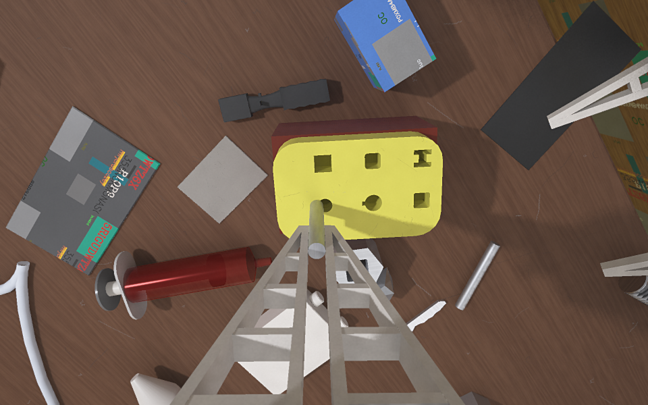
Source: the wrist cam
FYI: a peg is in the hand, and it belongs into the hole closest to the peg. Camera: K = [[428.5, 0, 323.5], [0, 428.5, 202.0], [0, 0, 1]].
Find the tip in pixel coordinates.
(316, 206)

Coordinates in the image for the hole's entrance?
(325, 205)

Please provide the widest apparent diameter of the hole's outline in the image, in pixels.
14 px

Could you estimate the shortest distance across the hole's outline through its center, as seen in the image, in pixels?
13 px

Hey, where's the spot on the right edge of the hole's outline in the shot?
(332, 205)

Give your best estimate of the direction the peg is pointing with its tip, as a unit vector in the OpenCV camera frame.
[-0.02, -0.31, 0.95]

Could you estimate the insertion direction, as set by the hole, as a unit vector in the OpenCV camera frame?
[-0.02, -0.31, 0.95]

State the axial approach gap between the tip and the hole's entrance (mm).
0.6 mm

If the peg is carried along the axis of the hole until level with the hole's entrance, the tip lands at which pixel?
(316, 205)
